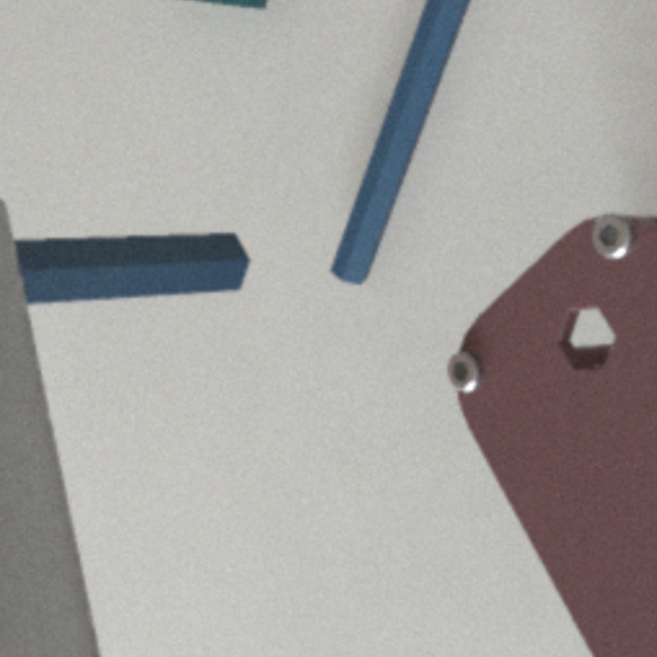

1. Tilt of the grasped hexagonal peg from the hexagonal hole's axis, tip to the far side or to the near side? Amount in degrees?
Far side, 10°
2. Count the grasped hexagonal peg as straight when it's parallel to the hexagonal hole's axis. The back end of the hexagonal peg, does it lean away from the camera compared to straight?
No
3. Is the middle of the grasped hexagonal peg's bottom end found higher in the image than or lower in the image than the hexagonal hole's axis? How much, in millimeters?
Higher, 11.9 mm
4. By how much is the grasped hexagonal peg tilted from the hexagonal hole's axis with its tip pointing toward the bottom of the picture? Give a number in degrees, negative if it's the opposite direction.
-1
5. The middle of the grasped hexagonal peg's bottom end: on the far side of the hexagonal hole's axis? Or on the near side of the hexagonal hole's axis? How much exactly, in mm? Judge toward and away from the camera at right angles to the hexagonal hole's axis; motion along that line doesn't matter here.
Near side, 1.8 mm
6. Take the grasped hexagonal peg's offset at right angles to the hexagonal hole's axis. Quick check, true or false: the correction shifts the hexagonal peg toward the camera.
False
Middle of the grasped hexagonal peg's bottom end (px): [227, 262]
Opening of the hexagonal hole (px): [585, 338]
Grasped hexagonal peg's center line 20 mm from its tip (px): [99, 268]
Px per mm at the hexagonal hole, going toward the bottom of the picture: 7.4
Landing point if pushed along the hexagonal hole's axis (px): [589, 250]
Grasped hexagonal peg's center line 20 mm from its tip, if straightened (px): [81, 267]
